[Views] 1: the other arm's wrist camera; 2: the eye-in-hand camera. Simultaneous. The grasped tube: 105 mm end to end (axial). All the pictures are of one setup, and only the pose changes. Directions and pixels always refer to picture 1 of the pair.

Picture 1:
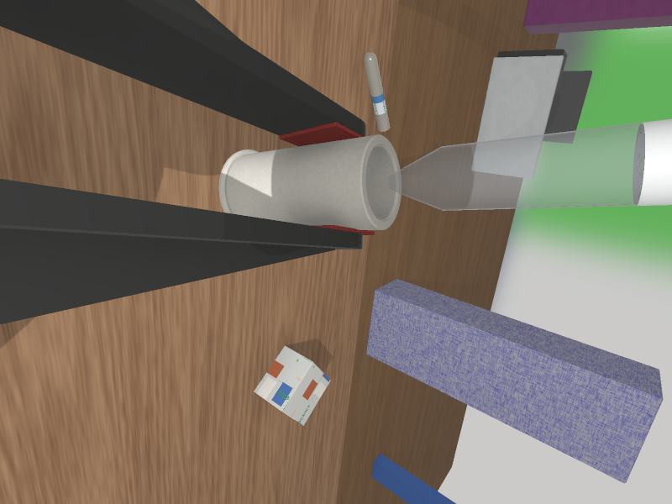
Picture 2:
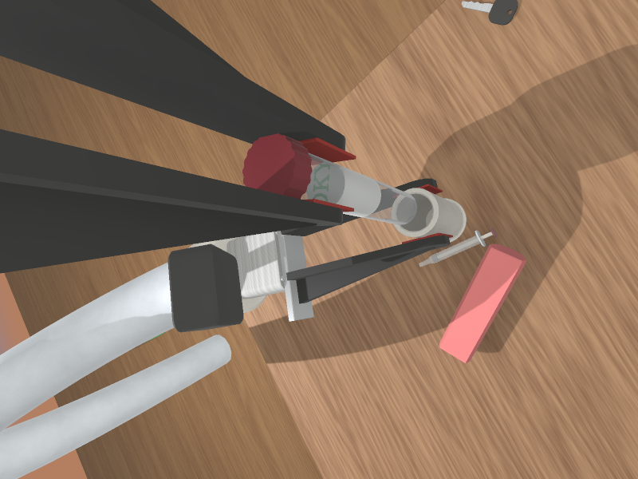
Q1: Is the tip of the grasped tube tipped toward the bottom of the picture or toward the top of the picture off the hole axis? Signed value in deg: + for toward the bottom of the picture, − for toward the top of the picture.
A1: 0
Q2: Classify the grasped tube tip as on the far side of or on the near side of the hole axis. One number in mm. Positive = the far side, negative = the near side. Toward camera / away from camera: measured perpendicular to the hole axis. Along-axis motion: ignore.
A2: 0.0
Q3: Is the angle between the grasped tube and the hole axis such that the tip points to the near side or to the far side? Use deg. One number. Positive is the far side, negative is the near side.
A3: 0
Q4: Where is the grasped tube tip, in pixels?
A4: [391, 182]
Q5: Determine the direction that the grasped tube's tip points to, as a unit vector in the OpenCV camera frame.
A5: [-0.84, -0.03, 0.53]

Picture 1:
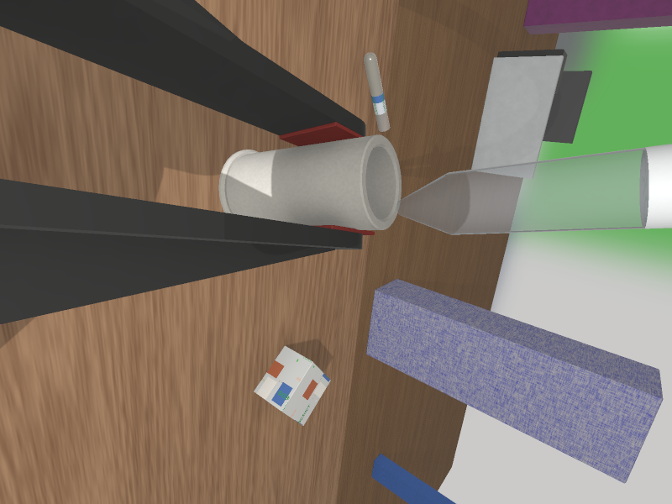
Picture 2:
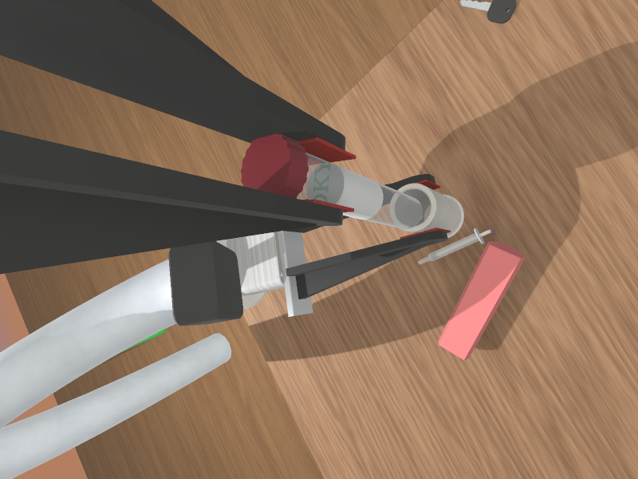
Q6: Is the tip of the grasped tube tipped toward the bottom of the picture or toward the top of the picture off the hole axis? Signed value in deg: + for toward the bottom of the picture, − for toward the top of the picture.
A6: +3
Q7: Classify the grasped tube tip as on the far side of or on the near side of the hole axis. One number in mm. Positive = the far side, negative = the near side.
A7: +2.5
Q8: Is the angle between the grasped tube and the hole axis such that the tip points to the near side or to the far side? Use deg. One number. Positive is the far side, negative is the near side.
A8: +2
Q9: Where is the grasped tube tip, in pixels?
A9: [399, 207]
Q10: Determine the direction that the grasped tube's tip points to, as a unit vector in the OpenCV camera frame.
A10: [-0.83, 0.01, 0.56]

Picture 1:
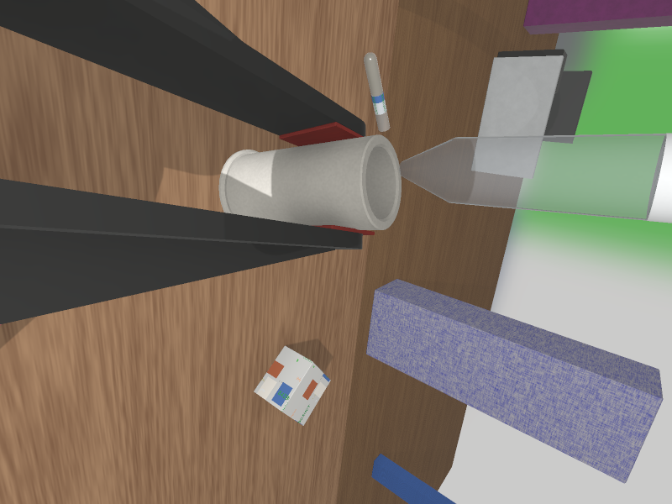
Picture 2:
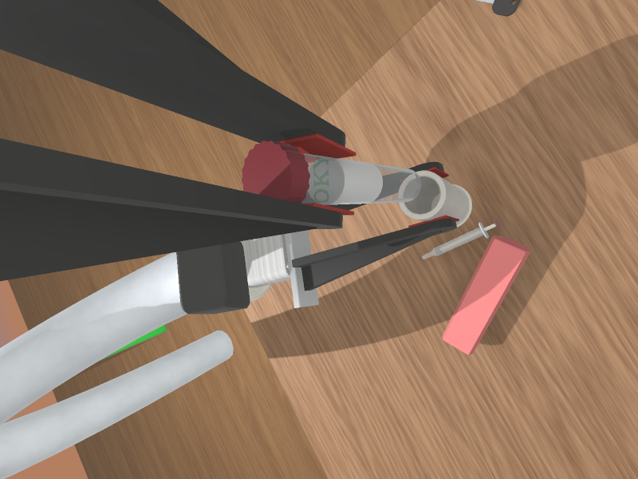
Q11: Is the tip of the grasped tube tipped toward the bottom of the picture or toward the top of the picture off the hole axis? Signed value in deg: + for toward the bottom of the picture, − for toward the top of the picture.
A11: -7
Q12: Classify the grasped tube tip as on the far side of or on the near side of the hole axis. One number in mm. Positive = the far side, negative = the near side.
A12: +1.5
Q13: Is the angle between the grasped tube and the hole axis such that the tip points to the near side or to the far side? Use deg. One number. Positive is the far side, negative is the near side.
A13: +6
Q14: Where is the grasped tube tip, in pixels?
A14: [402, 168]
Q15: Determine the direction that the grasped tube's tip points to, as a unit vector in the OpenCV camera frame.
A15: [-0.79, -0.17, 0.59]

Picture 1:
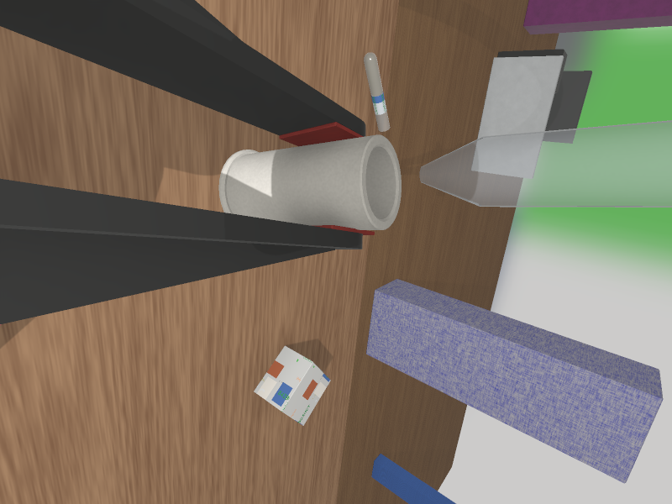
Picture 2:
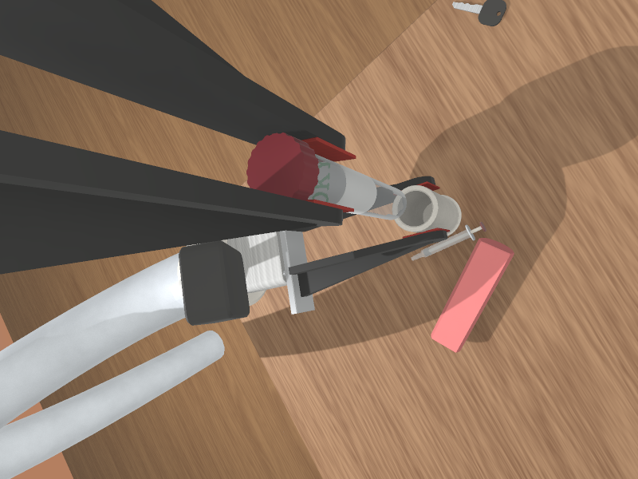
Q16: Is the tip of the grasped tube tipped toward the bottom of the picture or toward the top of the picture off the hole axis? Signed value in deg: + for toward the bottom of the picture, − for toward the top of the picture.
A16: -2
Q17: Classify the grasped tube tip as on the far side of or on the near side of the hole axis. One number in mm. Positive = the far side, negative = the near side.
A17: -3.1
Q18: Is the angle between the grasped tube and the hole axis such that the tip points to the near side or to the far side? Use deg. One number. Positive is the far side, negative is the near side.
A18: -2
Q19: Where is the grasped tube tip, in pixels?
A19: [422, 174]
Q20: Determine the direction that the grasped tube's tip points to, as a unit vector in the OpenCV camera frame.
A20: [-0.86, -0.07, 0.50]
